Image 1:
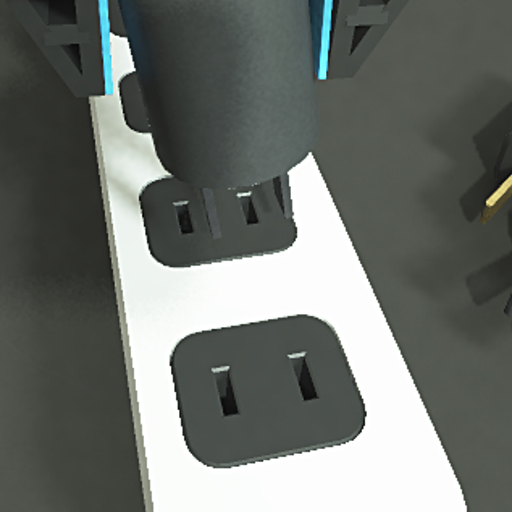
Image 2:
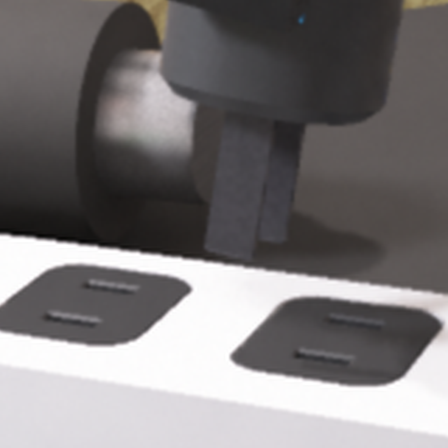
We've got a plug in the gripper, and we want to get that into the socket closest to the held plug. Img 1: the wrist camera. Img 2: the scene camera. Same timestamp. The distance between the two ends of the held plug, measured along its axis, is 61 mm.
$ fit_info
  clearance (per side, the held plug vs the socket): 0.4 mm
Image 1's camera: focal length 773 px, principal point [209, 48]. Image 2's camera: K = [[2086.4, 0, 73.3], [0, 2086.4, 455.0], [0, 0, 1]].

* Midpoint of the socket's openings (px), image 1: [216, 212]
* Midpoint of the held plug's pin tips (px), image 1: [249, 216]
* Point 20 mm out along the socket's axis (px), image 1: [221, 136]
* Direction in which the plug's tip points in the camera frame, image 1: [0.15, 0.82, 0.55]
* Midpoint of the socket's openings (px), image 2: [338, 338]
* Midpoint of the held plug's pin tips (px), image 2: [245, 246]
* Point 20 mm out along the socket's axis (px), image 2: [343, 190]
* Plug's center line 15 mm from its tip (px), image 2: [264, 130]
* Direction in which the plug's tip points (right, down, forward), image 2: [-0.13, 0.94, 0.33]
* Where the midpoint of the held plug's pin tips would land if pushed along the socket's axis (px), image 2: [244, 333]
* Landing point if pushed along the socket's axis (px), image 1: [245, 260]

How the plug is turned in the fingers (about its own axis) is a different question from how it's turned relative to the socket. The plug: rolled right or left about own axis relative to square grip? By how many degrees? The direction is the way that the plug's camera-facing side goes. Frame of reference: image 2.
4.7° right

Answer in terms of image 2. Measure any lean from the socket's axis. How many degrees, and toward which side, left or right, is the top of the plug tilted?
8.4 degrees, right

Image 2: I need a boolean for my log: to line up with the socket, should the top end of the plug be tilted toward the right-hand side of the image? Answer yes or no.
no

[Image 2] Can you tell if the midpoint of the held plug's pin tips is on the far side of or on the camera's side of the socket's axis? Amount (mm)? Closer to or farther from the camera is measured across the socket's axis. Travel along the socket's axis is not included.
1.5 mm to the far side

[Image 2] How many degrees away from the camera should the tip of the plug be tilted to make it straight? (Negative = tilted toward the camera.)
7.3°

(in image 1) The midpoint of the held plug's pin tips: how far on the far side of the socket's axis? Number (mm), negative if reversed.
-10.7

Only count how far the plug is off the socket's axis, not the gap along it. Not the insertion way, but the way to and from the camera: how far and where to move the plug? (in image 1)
10.7 mm farther from the camera
